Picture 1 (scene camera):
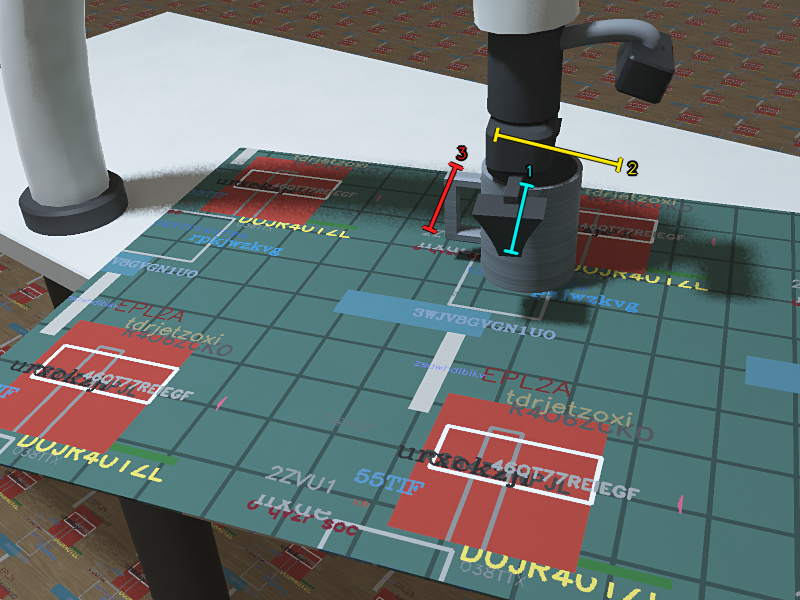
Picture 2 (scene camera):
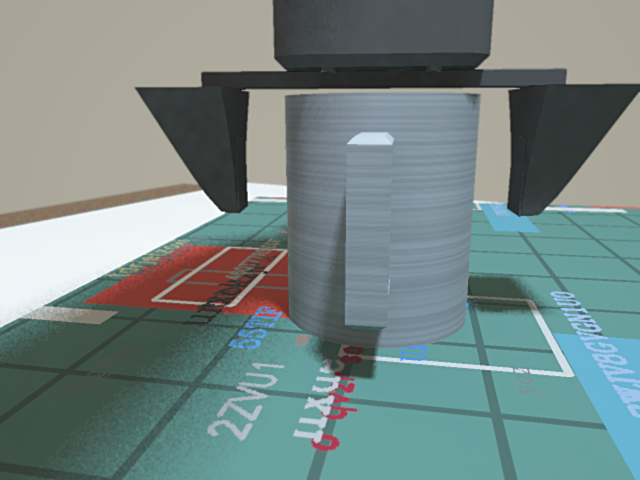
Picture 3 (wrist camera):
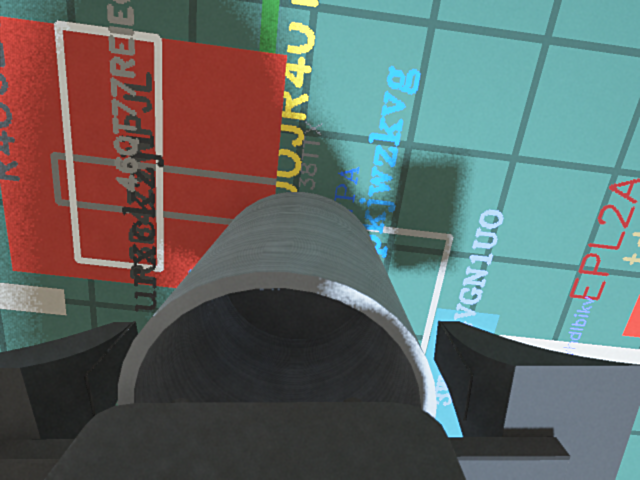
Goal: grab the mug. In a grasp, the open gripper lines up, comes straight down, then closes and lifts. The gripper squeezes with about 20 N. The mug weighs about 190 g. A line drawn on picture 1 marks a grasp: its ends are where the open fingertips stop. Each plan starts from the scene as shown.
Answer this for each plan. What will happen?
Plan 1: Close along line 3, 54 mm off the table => It's held firmly, and lifts cleanly.
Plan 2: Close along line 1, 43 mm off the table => It's held firmly, and lifts cleanly.
